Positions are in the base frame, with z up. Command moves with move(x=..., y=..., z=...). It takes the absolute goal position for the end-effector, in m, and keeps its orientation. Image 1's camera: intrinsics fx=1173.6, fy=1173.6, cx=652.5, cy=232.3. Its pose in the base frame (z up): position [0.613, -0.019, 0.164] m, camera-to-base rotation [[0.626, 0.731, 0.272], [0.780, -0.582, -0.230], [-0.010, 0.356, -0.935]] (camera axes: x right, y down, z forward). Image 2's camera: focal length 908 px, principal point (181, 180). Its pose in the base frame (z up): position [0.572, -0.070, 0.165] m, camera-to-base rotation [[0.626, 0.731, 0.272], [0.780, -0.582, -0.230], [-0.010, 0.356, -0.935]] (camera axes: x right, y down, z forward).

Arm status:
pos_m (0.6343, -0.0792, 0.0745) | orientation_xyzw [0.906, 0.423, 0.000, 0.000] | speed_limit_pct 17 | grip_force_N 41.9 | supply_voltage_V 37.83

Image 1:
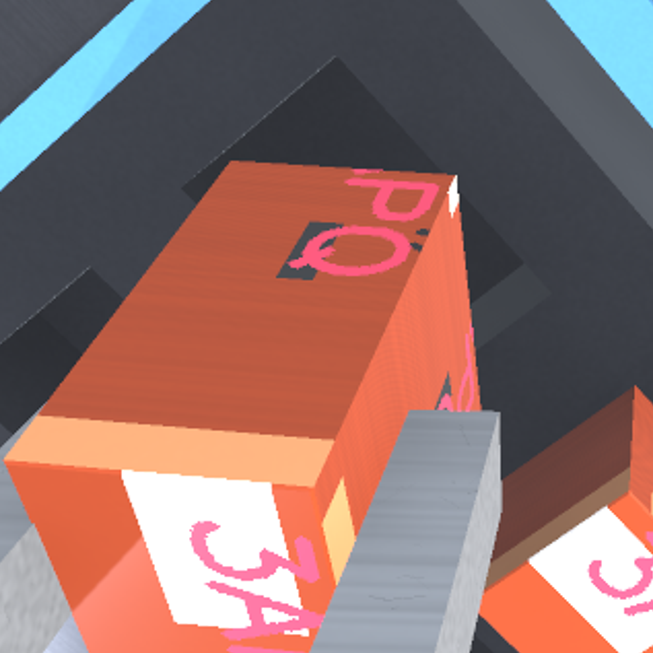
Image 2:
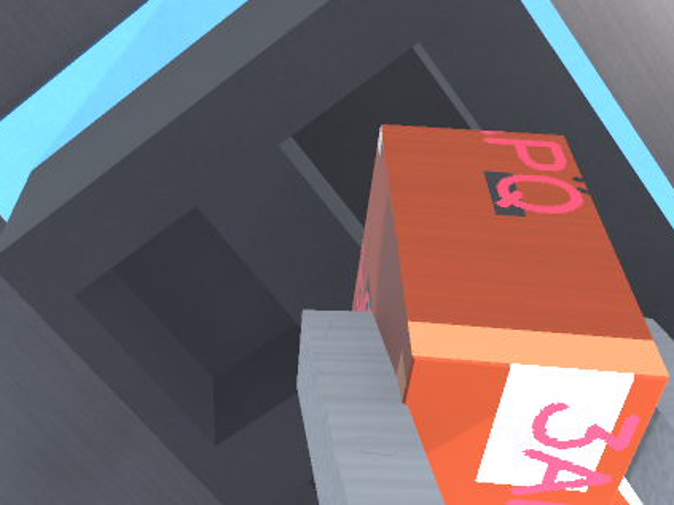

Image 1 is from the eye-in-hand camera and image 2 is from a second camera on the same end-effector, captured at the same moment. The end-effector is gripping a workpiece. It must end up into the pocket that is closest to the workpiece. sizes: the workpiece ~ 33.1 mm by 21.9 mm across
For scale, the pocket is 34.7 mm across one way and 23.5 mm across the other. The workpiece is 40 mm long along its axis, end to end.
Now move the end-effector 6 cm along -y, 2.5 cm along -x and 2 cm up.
move(x=0.6093, y=-0.1392, z=0.0945)
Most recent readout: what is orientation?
[0.906, 0.423, 0.000, 0.000]
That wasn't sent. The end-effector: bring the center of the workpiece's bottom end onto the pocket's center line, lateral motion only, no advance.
move(x=0.6309, y=-0.0790, z=0.0745)
